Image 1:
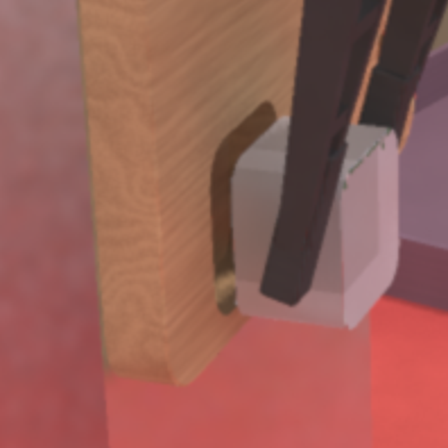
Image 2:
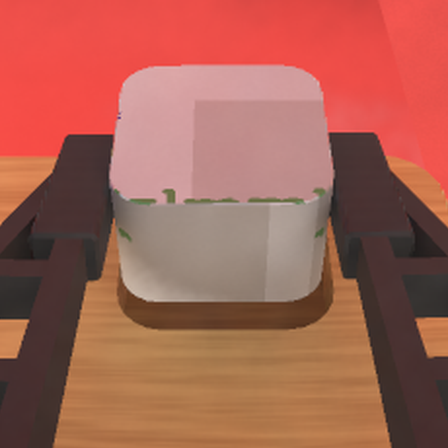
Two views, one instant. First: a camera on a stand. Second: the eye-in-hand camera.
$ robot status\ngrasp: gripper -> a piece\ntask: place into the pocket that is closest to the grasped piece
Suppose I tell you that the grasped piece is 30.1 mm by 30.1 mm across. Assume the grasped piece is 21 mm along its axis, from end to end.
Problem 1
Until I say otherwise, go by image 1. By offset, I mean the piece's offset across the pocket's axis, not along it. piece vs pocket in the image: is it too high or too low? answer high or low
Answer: low
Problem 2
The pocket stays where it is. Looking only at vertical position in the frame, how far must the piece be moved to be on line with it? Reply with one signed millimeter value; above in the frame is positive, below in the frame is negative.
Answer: +0.9 mm
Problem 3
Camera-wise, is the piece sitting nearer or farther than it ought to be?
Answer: farther
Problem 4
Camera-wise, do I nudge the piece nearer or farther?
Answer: nearer
